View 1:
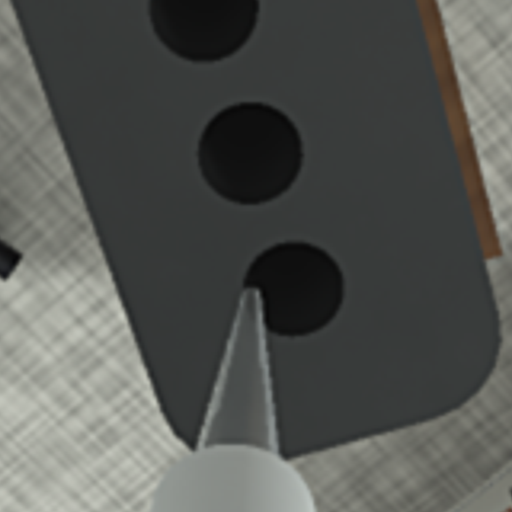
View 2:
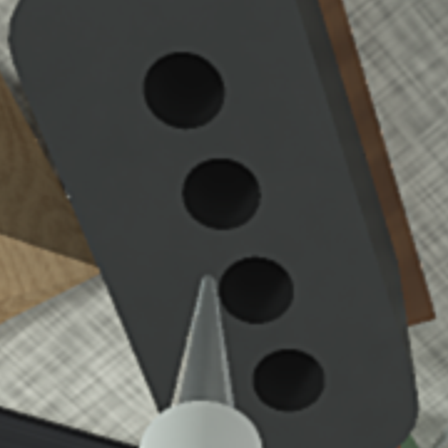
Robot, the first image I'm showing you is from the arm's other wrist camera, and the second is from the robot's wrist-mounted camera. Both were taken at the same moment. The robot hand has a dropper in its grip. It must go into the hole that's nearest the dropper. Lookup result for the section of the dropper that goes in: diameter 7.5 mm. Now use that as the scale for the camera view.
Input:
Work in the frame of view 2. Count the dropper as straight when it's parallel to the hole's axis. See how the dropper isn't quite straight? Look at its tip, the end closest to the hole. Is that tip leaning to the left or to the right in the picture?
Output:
Left

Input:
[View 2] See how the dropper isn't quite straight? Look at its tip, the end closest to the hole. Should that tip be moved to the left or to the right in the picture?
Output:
Right

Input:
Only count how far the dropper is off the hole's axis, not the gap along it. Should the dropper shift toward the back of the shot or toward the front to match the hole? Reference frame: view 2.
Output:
Toward the back

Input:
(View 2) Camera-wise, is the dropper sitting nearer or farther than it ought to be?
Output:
nearer

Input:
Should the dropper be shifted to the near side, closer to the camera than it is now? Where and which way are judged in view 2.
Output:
No
